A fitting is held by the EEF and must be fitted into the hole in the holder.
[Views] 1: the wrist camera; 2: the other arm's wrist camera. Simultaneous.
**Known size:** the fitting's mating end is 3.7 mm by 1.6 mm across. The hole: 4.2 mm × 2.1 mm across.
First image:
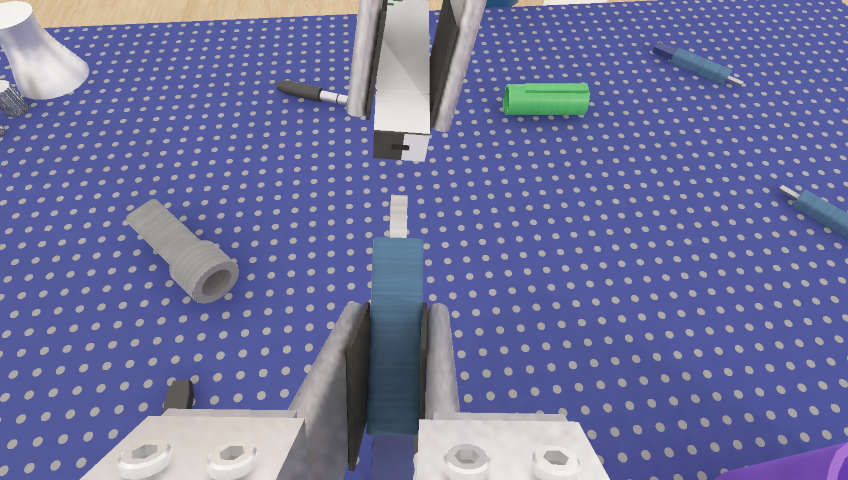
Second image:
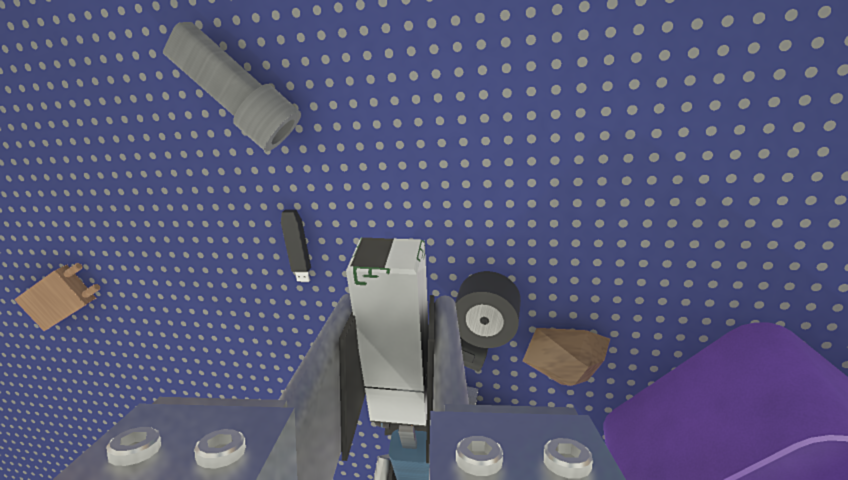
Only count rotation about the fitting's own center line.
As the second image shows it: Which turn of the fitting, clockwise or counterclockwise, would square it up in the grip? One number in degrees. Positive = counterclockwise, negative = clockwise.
-7.7
